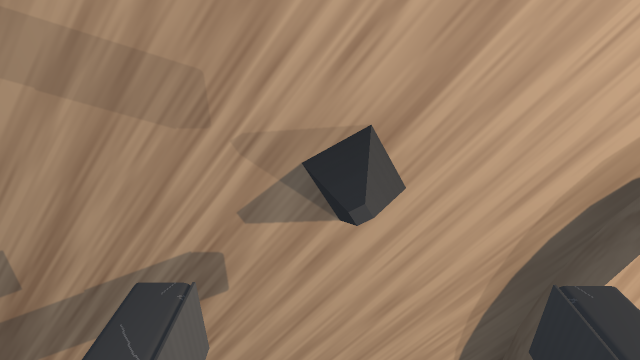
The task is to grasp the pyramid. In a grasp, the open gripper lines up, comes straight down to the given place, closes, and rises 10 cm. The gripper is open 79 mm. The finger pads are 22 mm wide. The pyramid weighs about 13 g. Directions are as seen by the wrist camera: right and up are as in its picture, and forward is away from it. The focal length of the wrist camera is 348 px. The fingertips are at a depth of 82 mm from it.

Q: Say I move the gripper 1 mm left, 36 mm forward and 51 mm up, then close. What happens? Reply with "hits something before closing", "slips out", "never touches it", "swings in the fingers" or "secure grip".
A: never touches it

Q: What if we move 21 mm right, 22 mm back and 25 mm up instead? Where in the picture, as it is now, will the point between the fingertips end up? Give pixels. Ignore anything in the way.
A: (510, 221)

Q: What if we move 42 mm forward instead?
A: (352, 271)

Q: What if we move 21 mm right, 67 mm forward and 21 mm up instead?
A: (397, 206)

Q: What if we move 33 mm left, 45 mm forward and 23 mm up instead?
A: (262, 205)

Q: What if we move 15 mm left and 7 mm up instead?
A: (304, 289)
